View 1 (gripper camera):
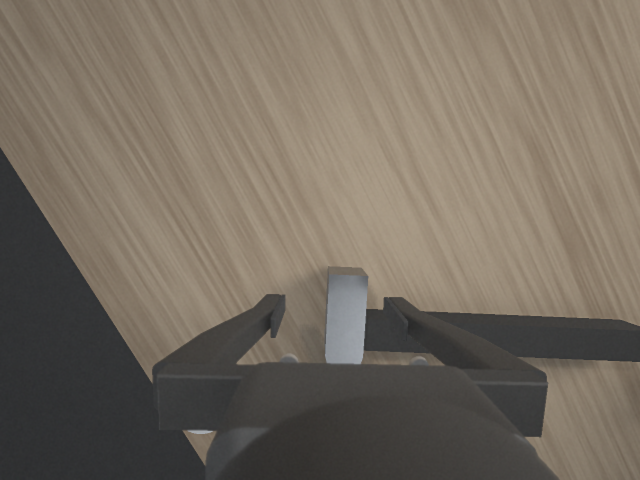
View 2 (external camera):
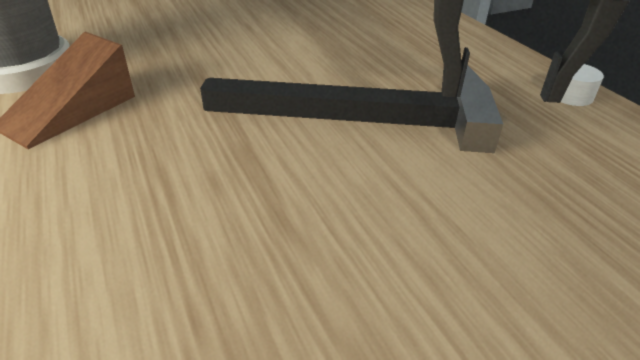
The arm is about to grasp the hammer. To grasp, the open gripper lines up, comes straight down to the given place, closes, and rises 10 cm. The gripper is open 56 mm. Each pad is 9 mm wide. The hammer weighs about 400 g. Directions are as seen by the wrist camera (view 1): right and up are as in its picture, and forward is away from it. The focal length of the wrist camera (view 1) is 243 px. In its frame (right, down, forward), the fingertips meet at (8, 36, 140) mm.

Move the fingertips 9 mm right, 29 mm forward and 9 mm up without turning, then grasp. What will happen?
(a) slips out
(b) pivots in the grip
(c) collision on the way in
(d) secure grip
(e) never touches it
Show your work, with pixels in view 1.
Open fingertips: (305, 277) and (385, 279)
Their height above the table: 9 mm
Way in: clear.
The fingers overlap it by 16 mm from their tips.
Width at the pads: 24 mm
Once gripped, the pads press on it head-on.
Weight: about 400 g
Center of mass: (362, 326), 35 mm horizontally from the middle of where it's gripped
The pads can hold that.
Answer: d
